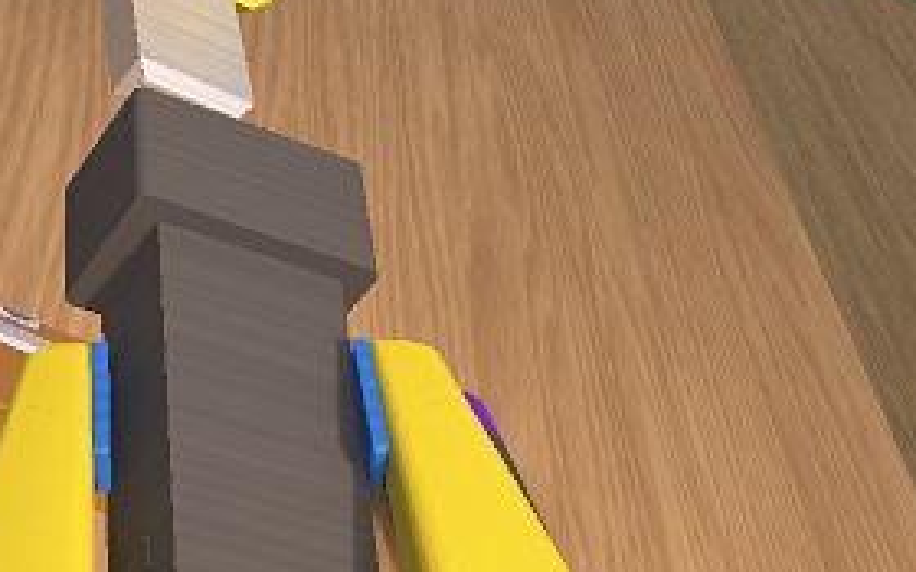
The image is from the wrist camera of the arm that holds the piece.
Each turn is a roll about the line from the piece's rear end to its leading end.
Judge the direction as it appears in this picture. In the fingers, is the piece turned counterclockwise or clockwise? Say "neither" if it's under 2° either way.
Clockwise

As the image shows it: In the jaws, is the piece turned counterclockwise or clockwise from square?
Clockwise
